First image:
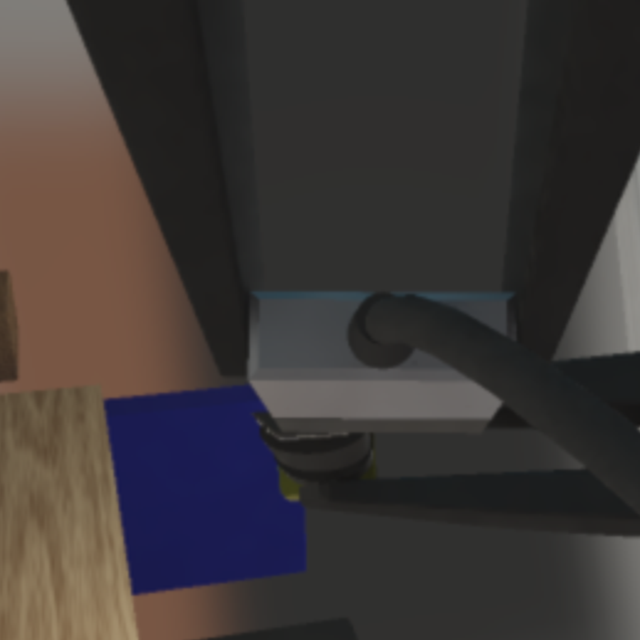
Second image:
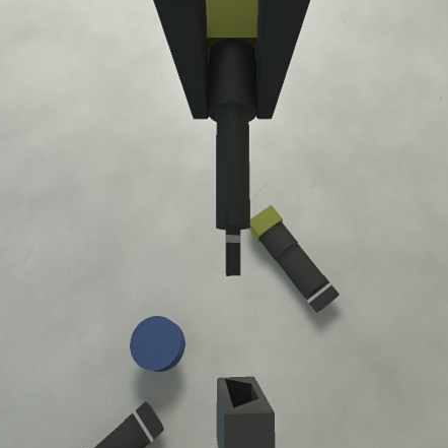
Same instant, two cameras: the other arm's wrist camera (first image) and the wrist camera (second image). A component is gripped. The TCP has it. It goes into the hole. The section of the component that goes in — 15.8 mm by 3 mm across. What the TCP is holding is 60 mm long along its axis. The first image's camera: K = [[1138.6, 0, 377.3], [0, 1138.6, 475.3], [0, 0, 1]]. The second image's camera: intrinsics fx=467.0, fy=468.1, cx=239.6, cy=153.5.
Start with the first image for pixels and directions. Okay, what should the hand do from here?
Twist the component 5° counterclockwise, as seen from its tail end. Shift the component 9.8 mm right and 0.7 mm down in the image. Then push it straight in.

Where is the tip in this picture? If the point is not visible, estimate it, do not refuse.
(309, 418)

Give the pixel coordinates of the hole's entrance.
(382, 399)

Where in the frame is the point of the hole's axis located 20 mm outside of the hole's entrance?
(381, 423)

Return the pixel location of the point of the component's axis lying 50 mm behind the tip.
(326, 458)

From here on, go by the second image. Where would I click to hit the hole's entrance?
(241, 391)

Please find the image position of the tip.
(233, 275)

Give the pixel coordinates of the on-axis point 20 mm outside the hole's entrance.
(240, 275)

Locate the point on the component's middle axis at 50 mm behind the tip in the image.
(232, 54)

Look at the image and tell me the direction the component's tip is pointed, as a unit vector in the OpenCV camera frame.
[0.01, 0.97, -0.23]

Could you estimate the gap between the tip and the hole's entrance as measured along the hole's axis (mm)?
19.9 mm

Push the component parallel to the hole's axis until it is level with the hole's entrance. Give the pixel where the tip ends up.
(233, 378)

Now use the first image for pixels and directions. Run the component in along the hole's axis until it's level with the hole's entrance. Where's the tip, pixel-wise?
(298, 394)
